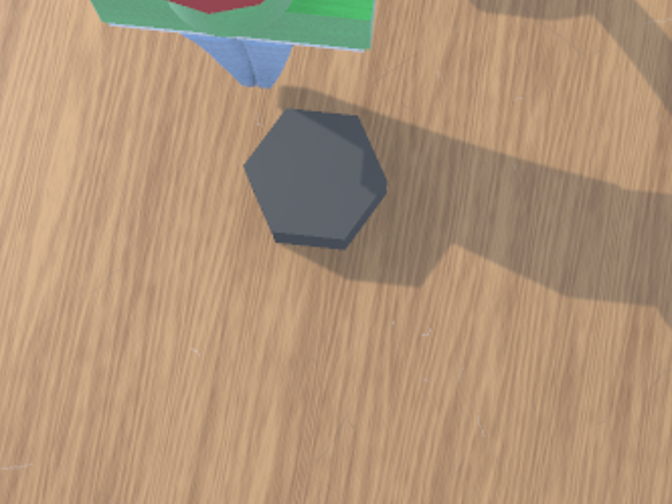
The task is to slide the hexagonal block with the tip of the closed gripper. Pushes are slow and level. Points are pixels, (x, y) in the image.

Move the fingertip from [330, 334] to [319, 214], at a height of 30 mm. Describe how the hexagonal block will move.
It slides along with almost no turn.
